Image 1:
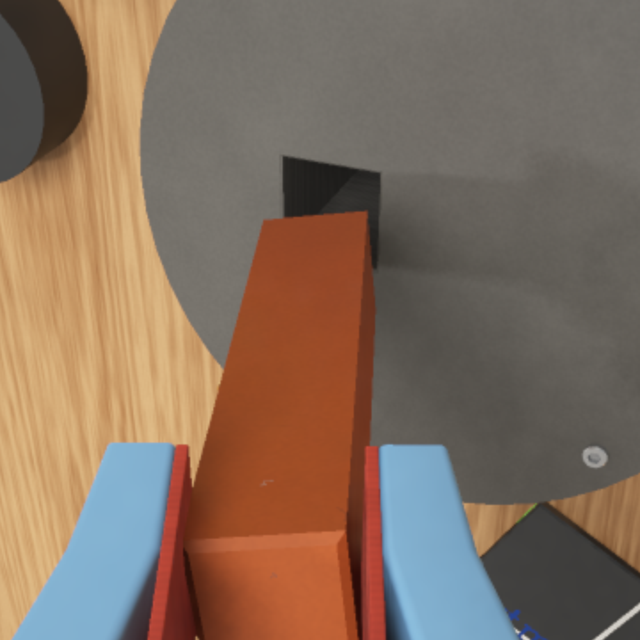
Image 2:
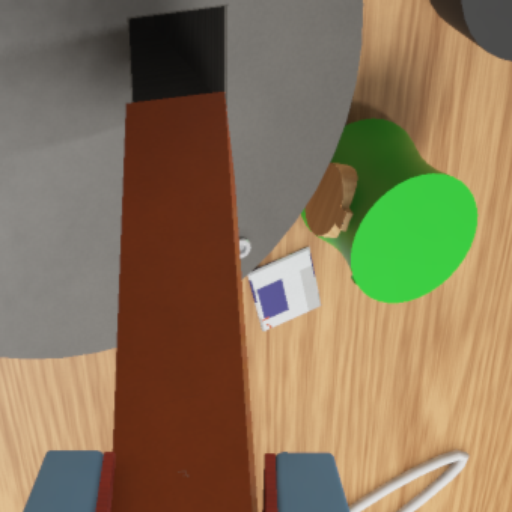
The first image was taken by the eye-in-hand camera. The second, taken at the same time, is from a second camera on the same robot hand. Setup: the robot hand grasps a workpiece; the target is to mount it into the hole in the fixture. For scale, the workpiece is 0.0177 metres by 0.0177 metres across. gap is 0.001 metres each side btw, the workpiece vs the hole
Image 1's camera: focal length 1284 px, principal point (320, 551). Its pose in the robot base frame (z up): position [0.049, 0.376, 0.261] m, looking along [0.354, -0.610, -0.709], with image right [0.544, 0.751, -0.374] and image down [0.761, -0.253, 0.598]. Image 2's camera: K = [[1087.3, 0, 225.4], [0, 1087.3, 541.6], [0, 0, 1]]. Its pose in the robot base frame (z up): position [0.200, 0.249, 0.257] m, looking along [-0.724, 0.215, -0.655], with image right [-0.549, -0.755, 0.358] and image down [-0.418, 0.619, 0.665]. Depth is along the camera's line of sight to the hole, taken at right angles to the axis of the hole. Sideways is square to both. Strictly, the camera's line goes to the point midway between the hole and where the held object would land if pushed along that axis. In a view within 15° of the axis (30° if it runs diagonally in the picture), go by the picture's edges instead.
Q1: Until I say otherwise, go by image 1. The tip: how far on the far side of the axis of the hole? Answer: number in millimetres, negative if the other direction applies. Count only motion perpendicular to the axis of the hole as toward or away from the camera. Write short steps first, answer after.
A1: Image 1: tip at (320, 263), hole at (329, 214)
Image 2: tip at (182, 139), hole at (179, 64)
Let g be the gap along the axis, d the offset away from image 1's camera, and s the offset to the right in image 1
s ≈ 4.5 mm
In image 1 it looks 7.0 mm out along the axis: 0.54 g + 0.84 d - 0.01 s = 7.0
In image 2 it looks -8.3 mm across the axis (right is positive): 0.97 d - 0.26 s = -8.3
Solving: g = 24.5 mm, d = -7.4 mm
=> -7.4
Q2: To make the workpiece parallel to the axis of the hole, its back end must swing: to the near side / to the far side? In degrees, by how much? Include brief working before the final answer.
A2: Tip at (320, 263)
50 mm back along its center line: (302, 392)
If it were straight, that would be at (192, 413)
The difference has a component of 74.5 px to the near side
At about 5.24 px/mm, that's 74.5 / 5.24 = 14.2 mm
Its back end leans asin(14.2 / 50) = 16° that way, so its tip points to the far side
=> 16° to the far side
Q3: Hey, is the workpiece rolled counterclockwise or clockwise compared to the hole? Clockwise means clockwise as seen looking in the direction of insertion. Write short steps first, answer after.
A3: Across its tip, its midline runs from (276, 266) to (365, 259)
Matched to the hole, that would run from (276, 260) to (365, 265)
So it's rolled about 8° counterclockwise
=> Counterclockwise
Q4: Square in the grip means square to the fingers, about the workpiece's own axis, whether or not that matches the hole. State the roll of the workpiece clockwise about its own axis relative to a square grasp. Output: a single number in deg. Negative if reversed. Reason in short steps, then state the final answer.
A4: Across its tip, its midline runs from (276, 266) to (365, 259)
Square in the fingers, that would run from (276, 261) to (365, 264)
So it's rolled about 6° counterclockwise
=> -6
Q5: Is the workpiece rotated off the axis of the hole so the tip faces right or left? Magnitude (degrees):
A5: 11° left
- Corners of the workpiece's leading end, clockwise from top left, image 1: (270, 223), (361, 215), (369, 301), (281, 308)
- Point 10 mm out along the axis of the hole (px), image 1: (309, 236)
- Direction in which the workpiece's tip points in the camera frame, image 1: [0.05, -0.55, 0.83]
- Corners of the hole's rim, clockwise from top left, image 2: (129, 19), (225, 6), (224, 106), (134, 120)
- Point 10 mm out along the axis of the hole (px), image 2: (196, 84)
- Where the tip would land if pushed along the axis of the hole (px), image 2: (141, 87)
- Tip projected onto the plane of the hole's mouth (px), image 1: (369, 205)
